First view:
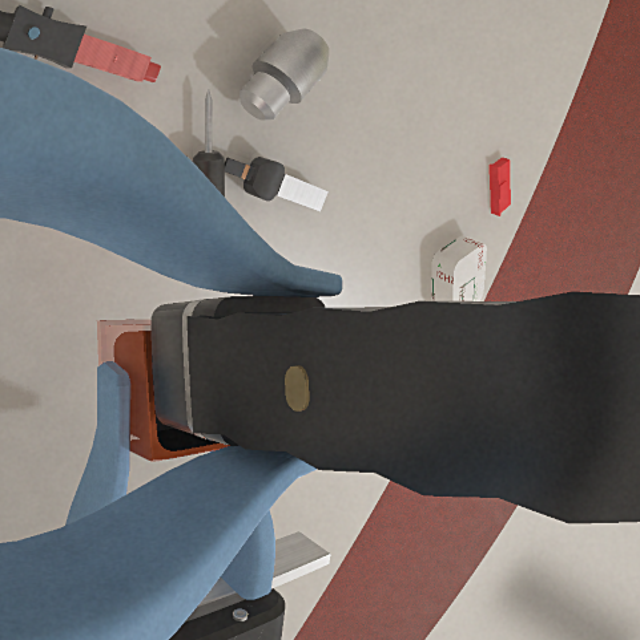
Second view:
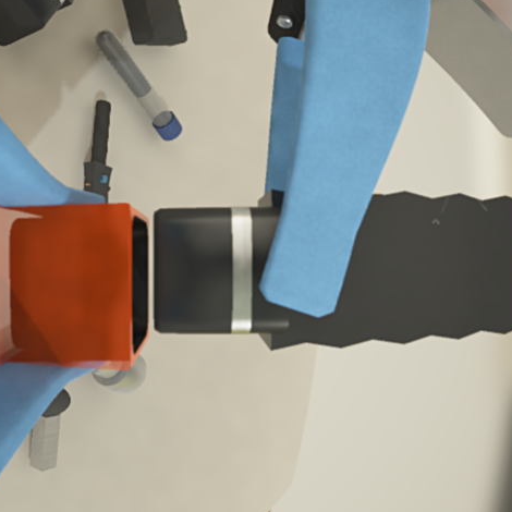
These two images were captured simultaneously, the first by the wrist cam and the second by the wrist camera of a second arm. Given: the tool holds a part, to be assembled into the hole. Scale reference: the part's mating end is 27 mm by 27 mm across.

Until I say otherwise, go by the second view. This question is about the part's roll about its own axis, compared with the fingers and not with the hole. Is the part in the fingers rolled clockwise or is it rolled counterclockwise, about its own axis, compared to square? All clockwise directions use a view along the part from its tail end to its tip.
counterclockwise

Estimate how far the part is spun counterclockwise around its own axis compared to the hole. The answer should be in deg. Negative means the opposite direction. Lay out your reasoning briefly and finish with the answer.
Across its tip, its midline runs from x=158, y=215 to x=158, y=323
Matched to the hole, that would run from x=158, y=215 to x=158, y=323
So it's rolled about 0°
Answer: 0

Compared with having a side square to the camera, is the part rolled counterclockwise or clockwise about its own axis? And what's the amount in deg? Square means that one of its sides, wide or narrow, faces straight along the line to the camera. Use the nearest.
counterclockwise, 2 degrees

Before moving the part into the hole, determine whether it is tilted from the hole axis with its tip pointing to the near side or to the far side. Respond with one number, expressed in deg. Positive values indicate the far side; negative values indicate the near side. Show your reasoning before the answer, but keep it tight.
Tip at x=158, y=269
50 mm back along its center line: x=362, y=267
If it were straight, that would be at x=362, y=268
The difference has a component of 0.1 px to the near side
At about 1.51 px/mm, that's 0.1 / 1.51 = 0.1 mm
Its tail end leans asin(0.1 / 50) = 0° that way
Answer: 0

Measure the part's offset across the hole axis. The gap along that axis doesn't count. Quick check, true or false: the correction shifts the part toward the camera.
True

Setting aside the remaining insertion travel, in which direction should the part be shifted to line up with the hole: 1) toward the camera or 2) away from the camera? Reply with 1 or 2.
1
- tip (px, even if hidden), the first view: x=202, y=362
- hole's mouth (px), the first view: x=206, y=387
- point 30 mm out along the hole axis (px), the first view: x=285, y=399
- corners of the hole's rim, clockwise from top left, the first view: x=150, y=331, x=251, y=327, x=257, y=435, x=158, y=454
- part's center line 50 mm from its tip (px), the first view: x=364, y=373
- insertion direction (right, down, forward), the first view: [-0.71, 0.03, 0.71]
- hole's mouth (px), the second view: x=141, y=282
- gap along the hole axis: 3.3 mm
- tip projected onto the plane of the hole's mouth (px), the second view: x=145, y=269
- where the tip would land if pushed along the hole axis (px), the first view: x=196, y=361

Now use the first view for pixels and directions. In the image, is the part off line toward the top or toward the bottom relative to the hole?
Toward the top
